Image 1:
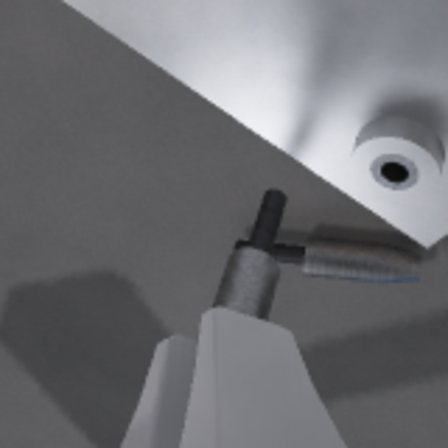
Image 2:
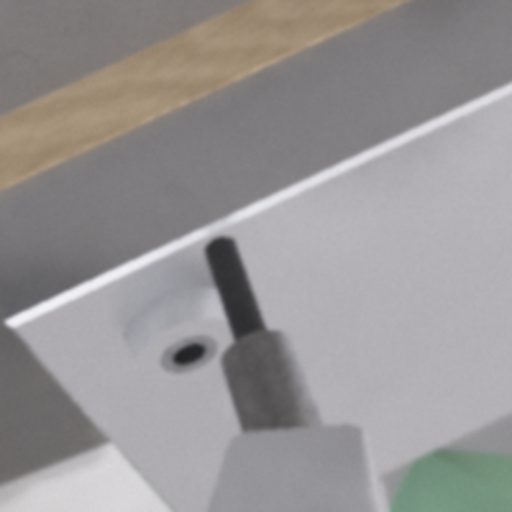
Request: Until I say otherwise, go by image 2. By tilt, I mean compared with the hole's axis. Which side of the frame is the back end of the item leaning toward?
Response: Left

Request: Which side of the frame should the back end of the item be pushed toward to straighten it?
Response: Right

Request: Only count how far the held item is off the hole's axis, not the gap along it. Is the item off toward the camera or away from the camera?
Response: toward the camera

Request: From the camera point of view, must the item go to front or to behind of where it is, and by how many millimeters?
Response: To behind, 18 mm

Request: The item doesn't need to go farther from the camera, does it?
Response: Yes, it does.

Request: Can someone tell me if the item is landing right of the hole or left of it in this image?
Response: It's landing right of it.

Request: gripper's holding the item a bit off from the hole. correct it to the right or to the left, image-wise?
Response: to the left
